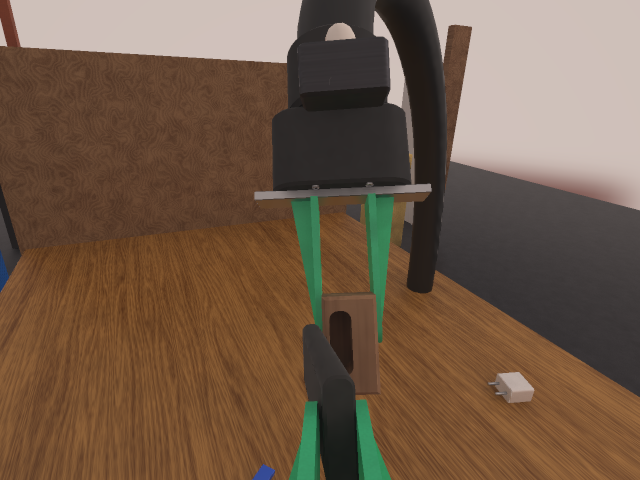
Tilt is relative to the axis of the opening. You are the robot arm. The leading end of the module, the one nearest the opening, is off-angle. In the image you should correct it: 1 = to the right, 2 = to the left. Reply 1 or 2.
1

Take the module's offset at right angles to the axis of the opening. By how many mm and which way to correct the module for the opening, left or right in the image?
16.5 mm right

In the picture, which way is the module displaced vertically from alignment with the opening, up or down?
Down
